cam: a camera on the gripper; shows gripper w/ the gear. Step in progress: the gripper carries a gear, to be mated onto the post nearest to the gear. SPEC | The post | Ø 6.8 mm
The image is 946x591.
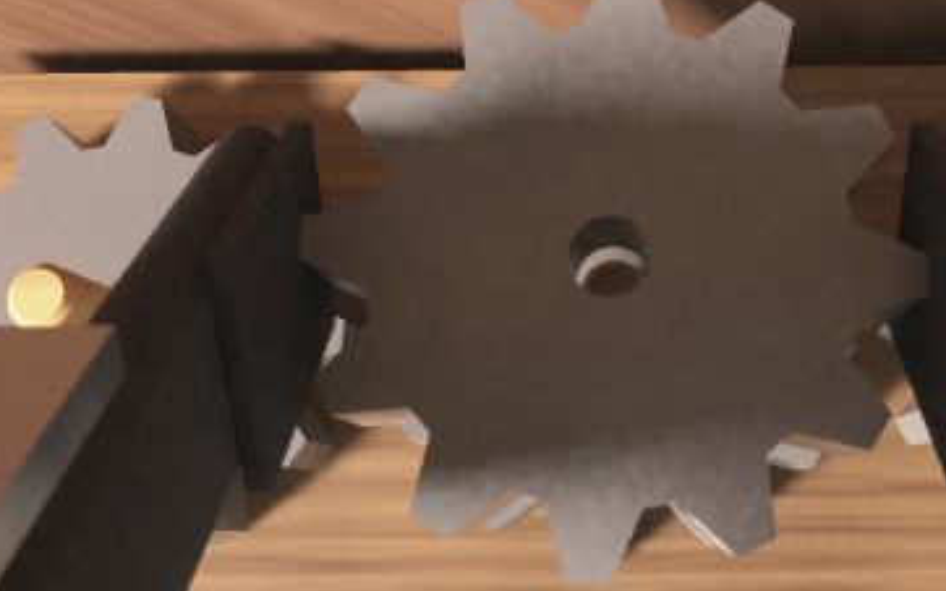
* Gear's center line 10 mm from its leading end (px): x=610, y=261
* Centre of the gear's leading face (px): x=613, y=283
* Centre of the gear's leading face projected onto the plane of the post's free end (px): x=614, y=292
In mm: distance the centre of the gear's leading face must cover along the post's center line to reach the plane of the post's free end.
Can't tell exactly from nearly end-on: roughly 0 to 7 mm. A look from the side would help.
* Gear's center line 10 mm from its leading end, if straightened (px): x=610, y=262
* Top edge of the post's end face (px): x=614, y=266
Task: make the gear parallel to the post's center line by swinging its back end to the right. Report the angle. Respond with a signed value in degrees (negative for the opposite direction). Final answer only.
0.0
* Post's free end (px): x=614, y=292
